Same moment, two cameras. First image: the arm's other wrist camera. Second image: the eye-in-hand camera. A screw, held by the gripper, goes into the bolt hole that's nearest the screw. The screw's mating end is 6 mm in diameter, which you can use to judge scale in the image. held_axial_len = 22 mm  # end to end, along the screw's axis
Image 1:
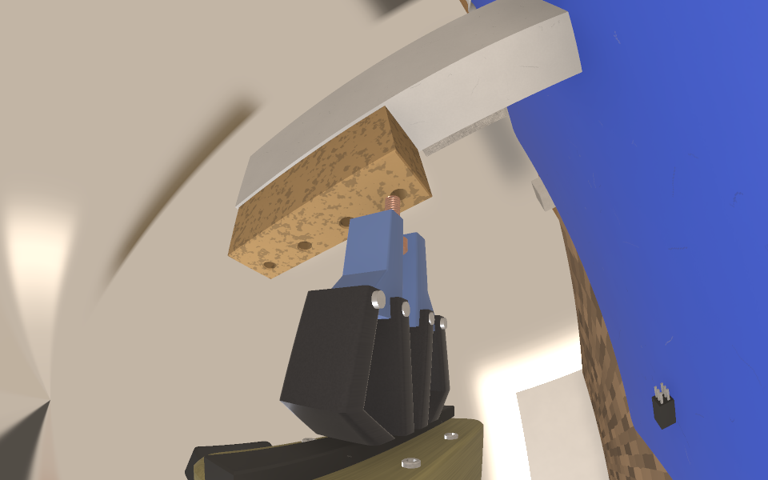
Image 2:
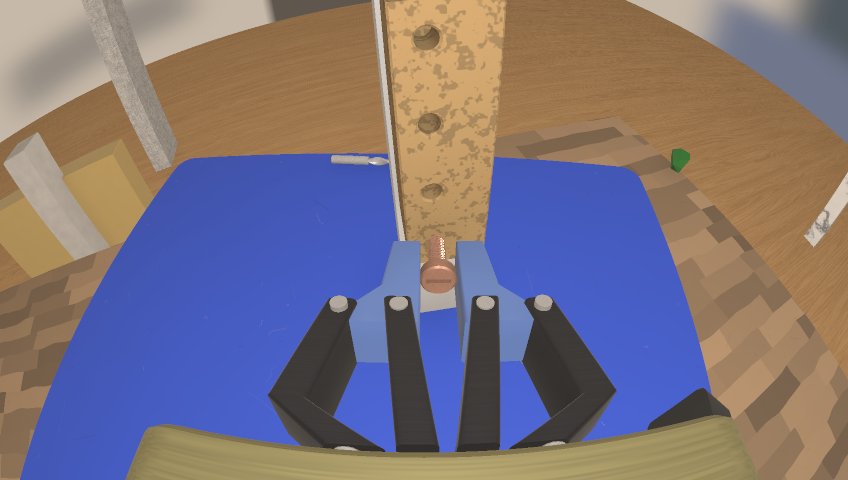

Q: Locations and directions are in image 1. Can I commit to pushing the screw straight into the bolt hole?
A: Not yet. Swing the screw's back end 10° to the right and 13° nearer to the camera, pivoting on its tip. Shift the screw 0.29 cm to the right. Then slide it straight in.
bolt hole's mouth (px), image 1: (399, 195)
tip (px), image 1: (392, 198)
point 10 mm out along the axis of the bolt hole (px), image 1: (403, 214)
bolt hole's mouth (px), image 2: (433, 245)
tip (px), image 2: (436, 241)
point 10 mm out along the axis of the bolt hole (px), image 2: (438, 266)
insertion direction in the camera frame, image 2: [-0.15, -0.74, 0.66]
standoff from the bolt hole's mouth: 0.09 cm
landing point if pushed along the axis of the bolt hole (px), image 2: (436, 239)
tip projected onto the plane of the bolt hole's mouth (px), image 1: (392, 197)

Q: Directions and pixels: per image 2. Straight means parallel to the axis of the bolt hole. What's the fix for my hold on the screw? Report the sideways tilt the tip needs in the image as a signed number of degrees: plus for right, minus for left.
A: -6°

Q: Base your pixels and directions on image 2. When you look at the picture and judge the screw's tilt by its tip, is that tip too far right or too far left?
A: The tip is too far right.
